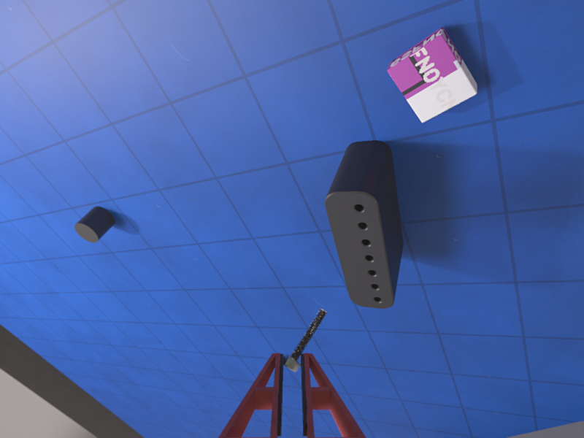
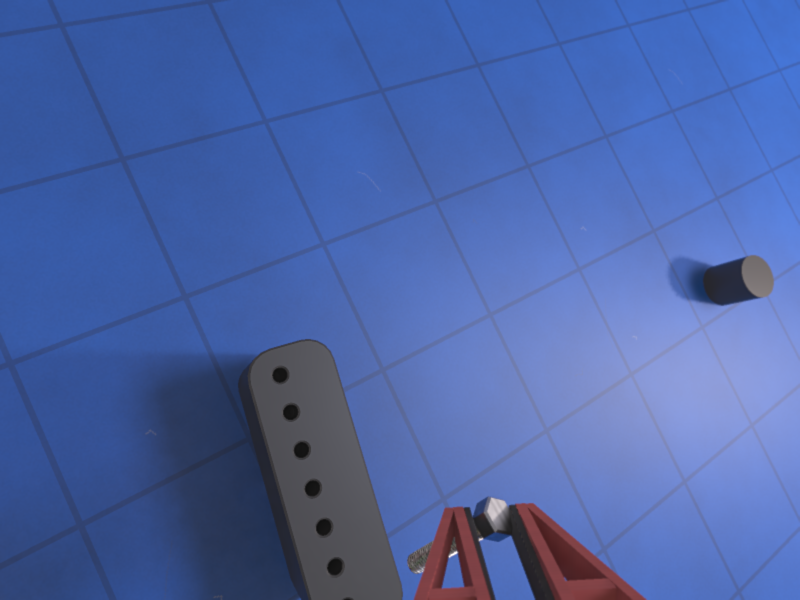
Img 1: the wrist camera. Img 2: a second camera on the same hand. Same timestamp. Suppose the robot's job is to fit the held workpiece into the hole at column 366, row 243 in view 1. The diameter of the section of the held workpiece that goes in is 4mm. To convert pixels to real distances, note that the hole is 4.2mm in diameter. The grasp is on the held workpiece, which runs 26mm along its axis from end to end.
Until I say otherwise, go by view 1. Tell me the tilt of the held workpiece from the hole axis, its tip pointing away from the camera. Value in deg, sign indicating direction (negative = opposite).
-30

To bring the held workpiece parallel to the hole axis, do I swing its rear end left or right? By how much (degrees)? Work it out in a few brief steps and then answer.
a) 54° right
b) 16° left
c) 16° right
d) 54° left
Tip at (324, 310)
20 mm back along its center line: (296, 353)
If it were straight, that would be at (310, 354)
The difference has a component of 14.3 px left
At about 2.63 px/mm, that's 14.3 / 2.63 = 5.4 mm
Its rear end leans asin(5.4 / 20) = 16° that way, so its tip points right
Answer: c

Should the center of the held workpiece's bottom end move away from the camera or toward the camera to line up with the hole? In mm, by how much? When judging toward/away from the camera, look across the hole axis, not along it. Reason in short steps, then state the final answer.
View 1: tip at (324, 310), hole at (366, 243)
View 2: tip at (414, 563), hole at (323, 527)
Let g be the gap along the axis, d the offset away from view 1's camera, and s the offset to the right in view 1
s ≈ -9.3 mm
In view 1 it looks 30.9 mm out along the axis: 0.71 g + 0.7 d + 0.02 s = 30.9
In view 2 it looks 18.4 mm out along the axis: 0.28 g - 0.62 d - 0.74 s = 18.4
Solving: g = 43.0 mm, d = 0.8 mm
Answer: 0.8 mm toward

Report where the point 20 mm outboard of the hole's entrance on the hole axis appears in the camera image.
(357, 274)

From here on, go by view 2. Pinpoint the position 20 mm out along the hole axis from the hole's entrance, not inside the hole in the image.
(341, 544)

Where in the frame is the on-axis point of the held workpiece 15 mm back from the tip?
(460, 537)

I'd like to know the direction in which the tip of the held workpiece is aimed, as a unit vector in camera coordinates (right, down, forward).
[-0.56, 0.61, 0.56]

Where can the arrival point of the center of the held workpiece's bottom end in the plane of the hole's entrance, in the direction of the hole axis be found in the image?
(357, 523)

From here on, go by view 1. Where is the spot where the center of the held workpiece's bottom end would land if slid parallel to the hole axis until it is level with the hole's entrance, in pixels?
(347, 238)

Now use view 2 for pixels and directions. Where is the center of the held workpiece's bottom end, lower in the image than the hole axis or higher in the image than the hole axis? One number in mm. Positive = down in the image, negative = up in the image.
-0.5
